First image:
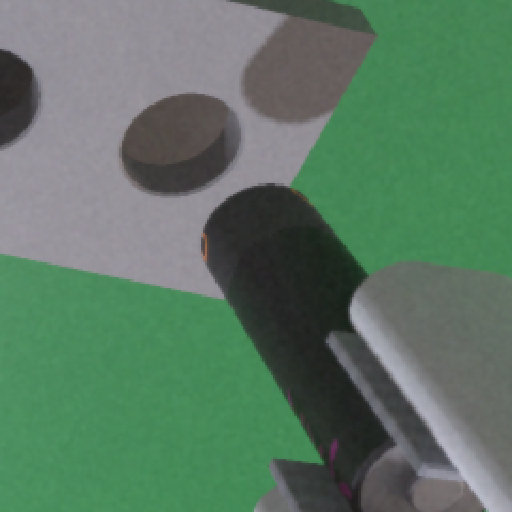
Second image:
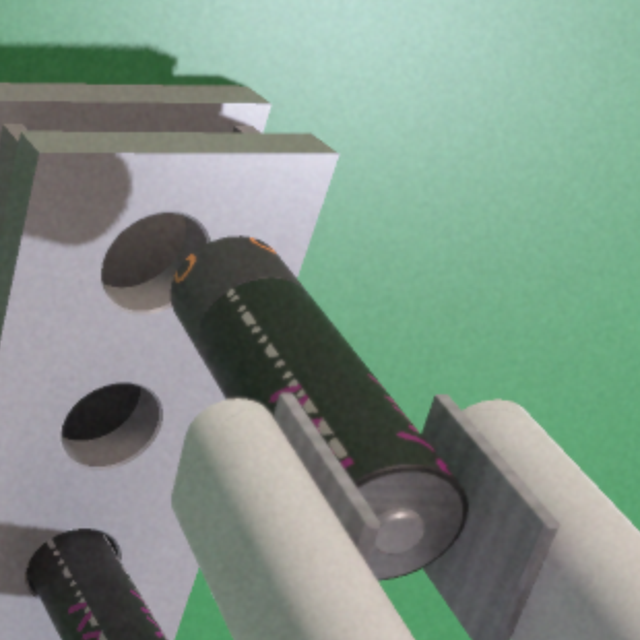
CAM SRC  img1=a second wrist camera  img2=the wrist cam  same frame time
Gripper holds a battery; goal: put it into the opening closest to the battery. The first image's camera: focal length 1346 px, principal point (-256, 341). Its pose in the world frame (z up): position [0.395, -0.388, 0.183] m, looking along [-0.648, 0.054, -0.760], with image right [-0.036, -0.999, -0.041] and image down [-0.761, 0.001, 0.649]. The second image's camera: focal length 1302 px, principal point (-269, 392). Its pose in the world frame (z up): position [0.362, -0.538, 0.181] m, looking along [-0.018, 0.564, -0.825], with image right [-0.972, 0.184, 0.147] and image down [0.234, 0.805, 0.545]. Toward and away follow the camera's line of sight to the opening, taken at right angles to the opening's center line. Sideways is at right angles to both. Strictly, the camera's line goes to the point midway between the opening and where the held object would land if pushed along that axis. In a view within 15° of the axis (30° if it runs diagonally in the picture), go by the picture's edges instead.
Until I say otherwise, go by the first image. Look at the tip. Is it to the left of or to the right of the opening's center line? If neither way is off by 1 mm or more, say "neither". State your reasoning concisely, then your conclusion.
Tip at (257, 234), opening at (181, 146)
Gap along the axis ≈ 17.8 mm
Pushed straight in, it lands at (224, 156)
Its miss has a component of 36.4 px to the right
Scale that way ≈ 7.93 px/mm
Offset = 36.4 / 7.93 = 4.6 mm
So: Right
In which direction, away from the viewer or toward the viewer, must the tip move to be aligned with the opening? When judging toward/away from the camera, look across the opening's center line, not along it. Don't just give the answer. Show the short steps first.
The first image: tip at (257, 234), opening at (181, 146)
The second image: tip at (225, 284), opening at (155, 264)
Let g be the gap along the axis, d the offset away from the first image's camera, and s the offset to the right in the first image
s ≈ 4.6 mm
In the first image it looks 13.7 mm out along the axis: 0.58 g + 0.82 d - 0.02 s = 13.7
In the second image it looks 4.7 mm across the axis (right is positive): 0.99 d + 0.1 s = 4.7
Solving: g = 17.7 mm, d = 4.3 mm
So: Toward
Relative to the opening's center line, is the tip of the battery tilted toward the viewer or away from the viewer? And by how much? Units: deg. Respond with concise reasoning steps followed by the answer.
If it were straight, the battery would be seen about 40° from end-on
It's seen about 34° from end-on
Its tail end leans 40 - 34 = 6° toward the viewer, so its tip points away from the viewer
So: 6° away
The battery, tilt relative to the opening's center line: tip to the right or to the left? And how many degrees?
6° left
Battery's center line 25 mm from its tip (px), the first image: (331, 341)
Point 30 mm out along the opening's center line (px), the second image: (256, 377)
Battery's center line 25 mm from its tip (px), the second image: (297, 388)
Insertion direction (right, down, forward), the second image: [-0.15, -0.55, 0.83]
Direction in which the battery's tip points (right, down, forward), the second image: [0.00, -0.54, 0.84]
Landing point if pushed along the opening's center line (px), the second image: (167, 224)
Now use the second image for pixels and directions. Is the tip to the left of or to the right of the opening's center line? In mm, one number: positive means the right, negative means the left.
4.8
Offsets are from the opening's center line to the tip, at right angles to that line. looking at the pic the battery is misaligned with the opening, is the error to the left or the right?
to the right
